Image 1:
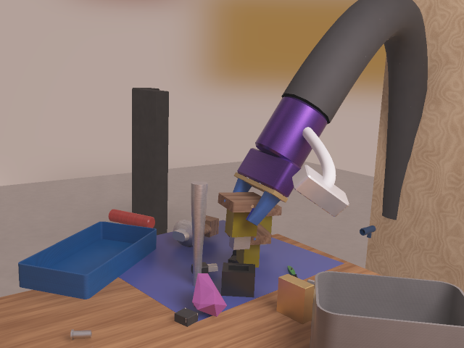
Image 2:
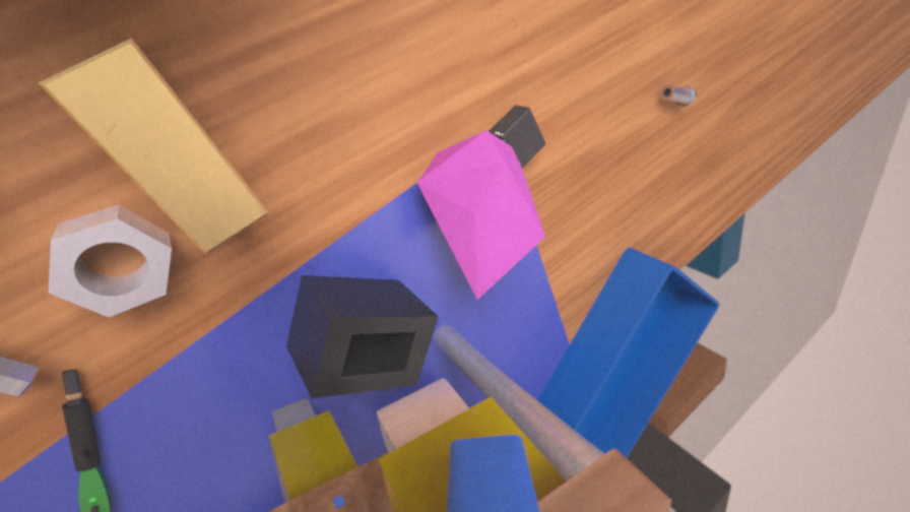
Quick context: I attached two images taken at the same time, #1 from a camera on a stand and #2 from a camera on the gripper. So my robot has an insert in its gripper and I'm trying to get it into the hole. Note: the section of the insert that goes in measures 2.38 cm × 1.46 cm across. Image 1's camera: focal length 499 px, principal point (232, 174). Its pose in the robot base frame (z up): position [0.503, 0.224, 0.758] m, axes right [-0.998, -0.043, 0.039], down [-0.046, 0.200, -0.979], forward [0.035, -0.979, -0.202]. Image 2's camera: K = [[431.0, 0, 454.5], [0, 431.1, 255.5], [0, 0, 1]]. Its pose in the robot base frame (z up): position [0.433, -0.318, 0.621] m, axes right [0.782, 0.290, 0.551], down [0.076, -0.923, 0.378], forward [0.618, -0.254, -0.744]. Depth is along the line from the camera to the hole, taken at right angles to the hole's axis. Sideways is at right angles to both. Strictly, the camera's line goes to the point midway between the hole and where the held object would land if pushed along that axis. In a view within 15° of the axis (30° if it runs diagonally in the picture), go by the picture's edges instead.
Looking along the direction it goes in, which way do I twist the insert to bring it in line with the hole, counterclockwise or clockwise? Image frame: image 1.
Twist it 26° clockwise.
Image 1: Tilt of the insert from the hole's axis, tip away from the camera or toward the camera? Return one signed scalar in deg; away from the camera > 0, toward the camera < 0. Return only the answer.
-1
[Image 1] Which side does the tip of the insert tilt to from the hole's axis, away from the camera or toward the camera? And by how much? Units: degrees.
toward, 1°
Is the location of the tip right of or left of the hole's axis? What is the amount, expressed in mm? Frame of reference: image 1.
0.0 mm
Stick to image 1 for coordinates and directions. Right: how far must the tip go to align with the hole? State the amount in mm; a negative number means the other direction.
0.0
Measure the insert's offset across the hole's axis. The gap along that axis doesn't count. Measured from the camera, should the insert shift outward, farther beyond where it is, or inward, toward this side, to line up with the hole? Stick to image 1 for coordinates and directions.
Inward
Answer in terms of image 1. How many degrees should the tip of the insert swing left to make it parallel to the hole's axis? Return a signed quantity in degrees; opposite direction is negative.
-3
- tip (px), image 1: (239, 247)
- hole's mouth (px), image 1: (238, 267)
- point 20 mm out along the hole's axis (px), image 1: (239, 253)
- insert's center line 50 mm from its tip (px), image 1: (242, 211)
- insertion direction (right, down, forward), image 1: [-0.04, 0.98, 0.20]
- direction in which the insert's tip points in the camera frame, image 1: [-0.09, 0.98, 0.18]
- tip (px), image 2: (413, 409)
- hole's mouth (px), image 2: (380, 354)
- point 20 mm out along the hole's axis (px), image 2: (406, 387)
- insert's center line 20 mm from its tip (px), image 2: (444, 455)
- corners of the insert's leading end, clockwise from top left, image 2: (377, 410), (442, 378), (446, 407), (385, 440)
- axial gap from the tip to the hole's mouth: 27.0 mm
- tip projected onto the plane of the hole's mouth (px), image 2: (378, 362)
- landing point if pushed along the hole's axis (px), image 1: (238, 266)
